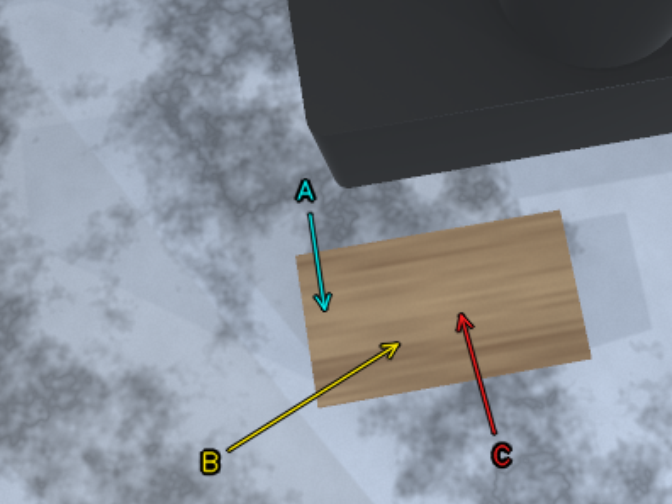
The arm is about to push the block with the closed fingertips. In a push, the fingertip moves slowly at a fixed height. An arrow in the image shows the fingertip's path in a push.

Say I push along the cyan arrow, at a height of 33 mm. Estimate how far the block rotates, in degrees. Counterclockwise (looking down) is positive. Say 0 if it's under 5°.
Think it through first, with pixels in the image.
The push goes from (310, 214) to (324, 309).
In the image, it goes mostly down.
The center of mass is at (439, 315).
The push's line passes left of the center of mass.
Pushing down, left of the center of mass, turns it counterclockwise.
Answer: 20
